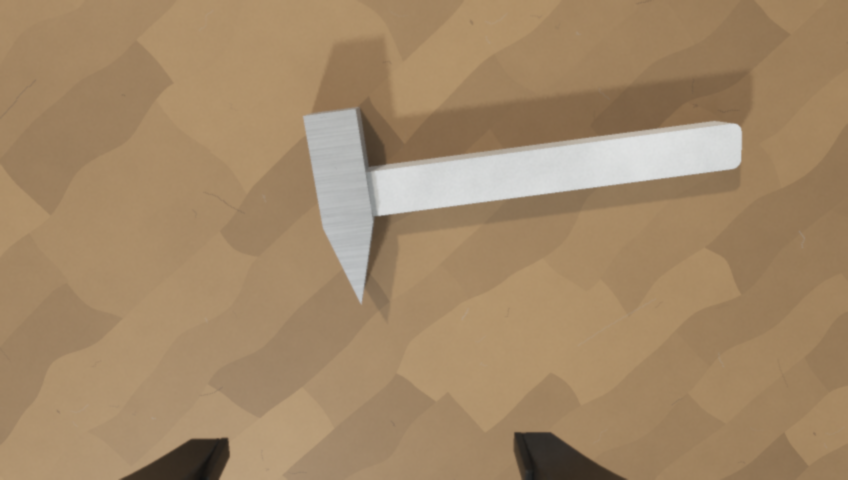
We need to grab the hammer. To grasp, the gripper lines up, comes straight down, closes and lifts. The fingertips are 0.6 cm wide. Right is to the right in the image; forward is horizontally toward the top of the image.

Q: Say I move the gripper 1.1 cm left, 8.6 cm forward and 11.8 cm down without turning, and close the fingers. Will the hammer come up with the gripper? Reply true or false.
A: false

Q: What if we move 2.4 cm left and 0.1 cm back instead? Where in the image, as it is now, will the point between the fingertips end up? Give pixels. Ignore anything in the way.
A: (277, 449)

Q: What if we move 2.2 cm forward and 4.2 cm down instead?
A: (378, 303)
